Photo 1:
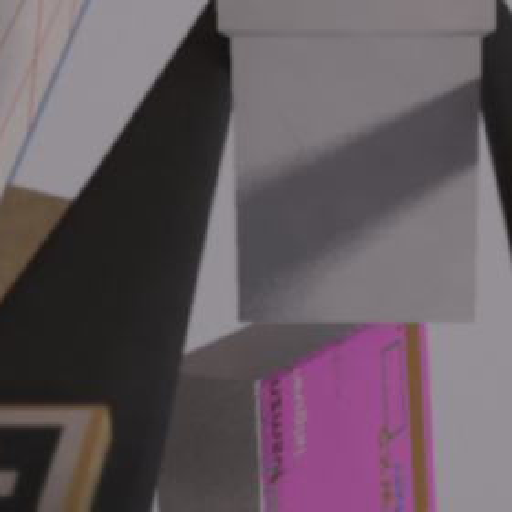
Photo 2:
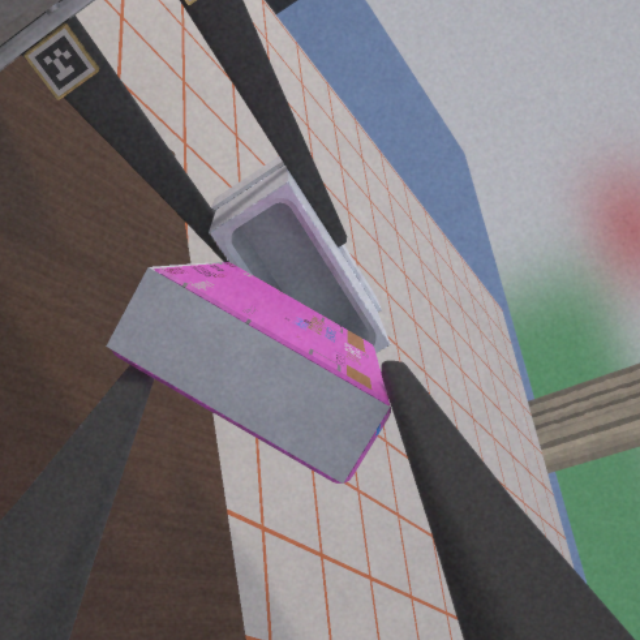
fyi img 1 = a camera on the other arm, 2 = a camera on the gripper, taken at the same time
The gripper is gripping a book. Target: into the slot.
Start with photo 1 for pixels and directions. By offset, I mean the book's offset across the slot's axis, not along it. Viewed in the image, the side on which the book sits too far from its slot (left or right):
Left
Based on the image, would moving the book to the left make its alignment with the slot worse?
Yes
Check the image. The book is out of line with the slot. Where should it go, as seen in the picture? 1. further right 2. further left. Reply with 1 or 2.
1
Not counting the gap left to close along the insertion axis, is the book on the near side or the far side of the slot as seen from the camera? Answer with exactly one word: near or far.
far
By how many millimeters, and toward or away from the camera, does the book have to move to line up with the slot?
3.0 mm toward the camera.
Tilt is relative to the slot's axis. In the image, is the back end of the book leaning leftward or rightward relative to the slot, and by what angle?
Rightward, 3°
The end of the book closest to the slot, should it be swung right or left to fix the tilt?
It should be swung right.
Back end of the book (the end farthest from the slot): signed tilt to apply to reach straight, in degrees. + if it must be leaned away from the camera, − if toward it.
15°
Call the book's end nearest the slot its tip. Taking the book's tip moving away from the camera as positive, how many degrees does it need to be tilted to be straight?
-15°
